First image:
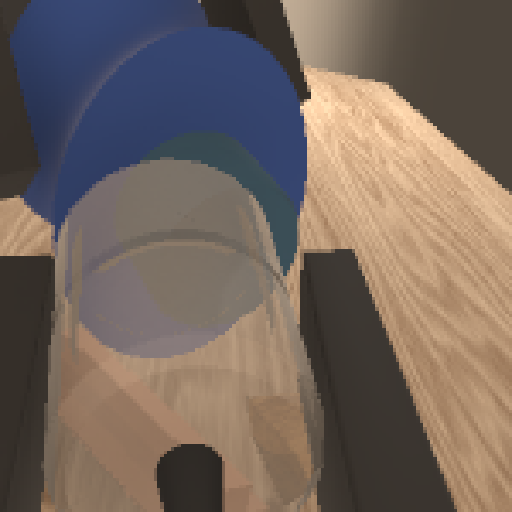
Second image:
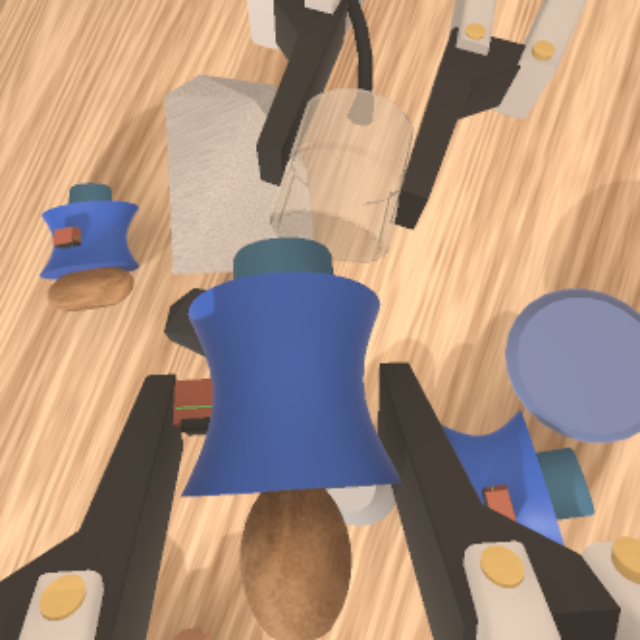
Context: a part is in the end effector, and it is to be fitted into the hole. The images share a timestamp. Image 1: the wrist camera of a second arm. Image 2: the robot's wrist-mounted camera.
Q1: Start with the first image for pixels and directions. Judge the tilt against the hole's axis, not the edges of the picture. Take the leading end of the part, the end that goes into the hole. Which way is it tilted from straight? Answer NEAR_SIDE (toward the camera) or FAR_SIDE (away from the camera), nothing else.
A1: FAR_SIDE
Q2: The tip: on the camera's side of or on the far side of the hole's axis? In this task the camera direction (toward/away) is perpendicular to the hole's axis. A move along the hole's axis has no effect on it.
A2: Far side
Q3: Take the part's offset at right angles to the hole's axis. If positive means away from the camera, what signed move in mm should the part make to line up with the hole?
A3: -5.5 mm
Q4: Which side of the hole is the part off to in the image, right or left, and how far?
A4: Right, 7.6 mm
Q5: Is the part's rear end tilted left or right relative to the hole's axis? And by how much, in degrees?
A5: Left, 18°
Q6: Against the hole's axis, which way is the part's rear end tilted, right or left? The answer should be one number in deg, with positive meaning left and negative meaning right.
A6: 18
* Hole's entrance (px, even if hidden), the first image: [164, 254]
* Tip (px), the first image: [229, 257]
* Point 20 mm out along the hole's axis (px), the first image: [153, 163]
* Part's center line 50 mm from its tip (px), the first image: [95, 77]
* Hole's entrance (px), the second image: [327, 238]
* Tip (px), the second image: [282, 256]
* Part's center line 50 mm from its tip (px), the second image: [295, 541]
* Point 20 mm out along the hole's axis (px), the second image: [301, 334]
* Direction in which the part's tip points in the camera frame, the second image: [-0.05, -0.87, 0.50]
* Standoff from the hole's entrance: 4.7 mm
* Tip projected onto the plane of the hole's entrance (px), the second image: [288, 236]
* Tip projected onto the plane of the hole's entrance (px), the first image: [235, 281]
